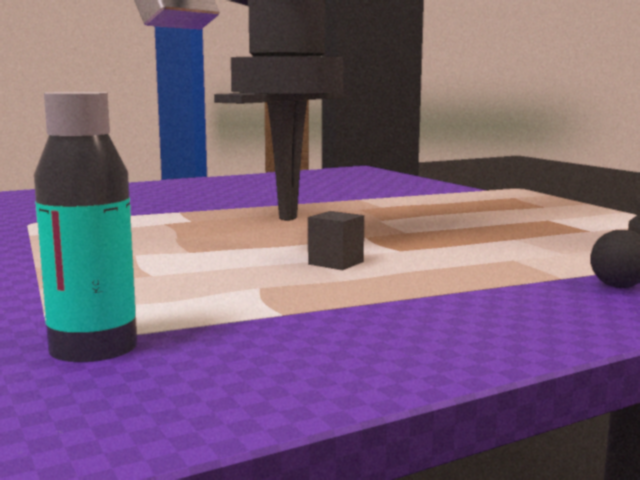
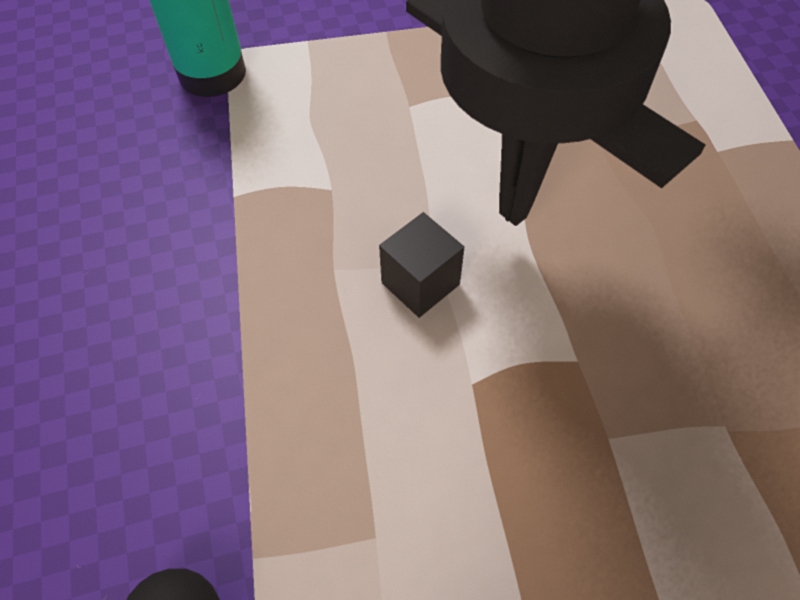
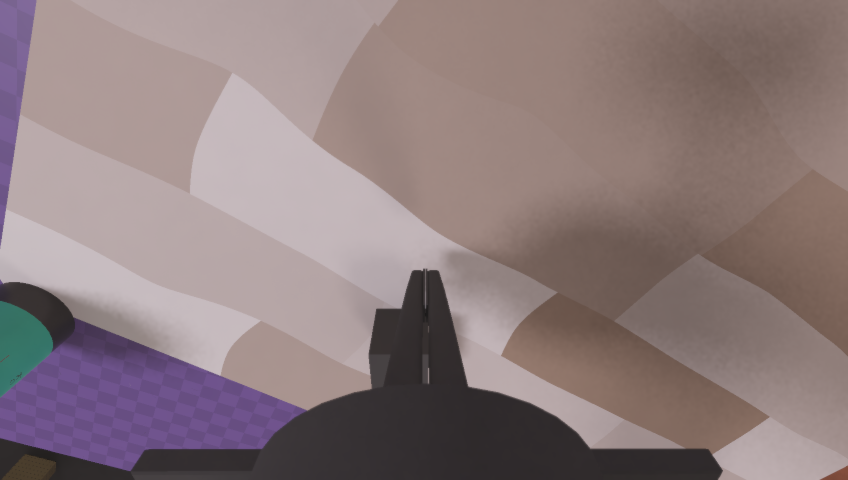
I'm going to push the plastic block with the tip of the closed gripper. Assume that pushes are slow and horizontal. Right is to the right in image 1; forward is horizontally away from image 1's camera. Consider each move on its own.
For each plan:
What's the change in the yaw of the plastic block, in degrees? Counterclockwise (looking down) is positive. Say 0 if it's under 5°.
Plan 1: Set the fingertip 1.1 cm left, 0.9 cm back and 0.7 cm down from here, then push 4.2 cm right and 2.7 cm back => 0
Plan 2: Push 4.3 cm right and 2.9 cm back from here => -36
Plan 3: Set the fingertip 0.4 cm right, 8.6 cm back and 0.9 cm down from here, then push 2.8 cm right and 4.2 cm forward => 0
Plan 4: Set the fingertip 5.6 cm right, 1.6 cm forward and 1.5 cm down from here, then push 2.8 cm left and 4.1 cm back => 32
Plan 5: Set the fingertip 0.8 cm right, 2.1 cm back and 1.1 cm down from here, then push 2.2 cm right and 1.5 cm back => 0
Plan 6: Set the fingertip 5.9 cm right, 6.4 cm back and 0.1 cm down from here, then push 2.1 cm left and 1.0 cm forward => -12
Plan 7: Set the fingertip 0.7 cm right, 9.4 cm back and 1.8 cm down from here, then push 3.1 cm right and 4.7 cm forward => 24
